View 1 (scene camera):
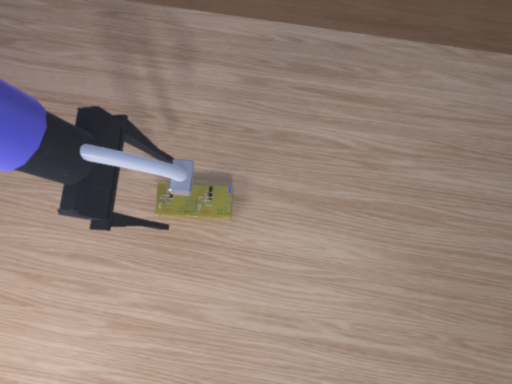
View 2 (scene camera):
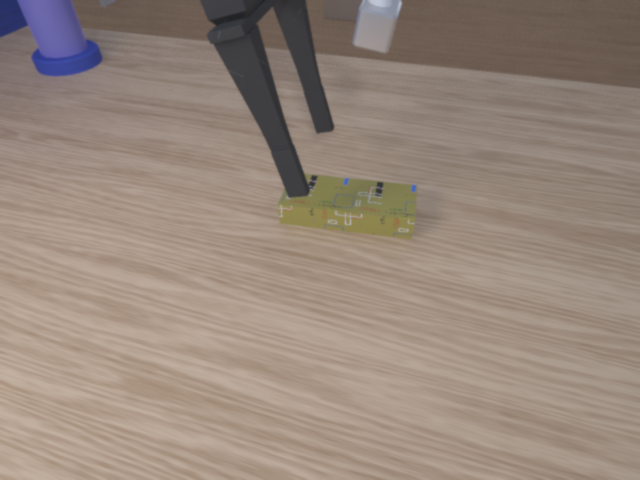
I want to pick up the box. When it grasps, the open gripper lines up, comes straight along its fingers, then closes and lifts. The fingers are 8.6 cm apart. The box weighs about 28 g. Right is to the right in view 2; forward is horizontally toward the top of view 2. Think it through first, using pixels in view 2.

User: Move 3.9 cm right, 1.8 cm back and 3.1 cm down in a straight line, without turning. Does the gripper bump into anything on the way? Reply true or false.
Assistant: Path of the gripper's tip: (313, 159) to (360, 201)
Height above the table: 5.2 cm to 2.1 cm
Nothing is in the way.
Answer: false
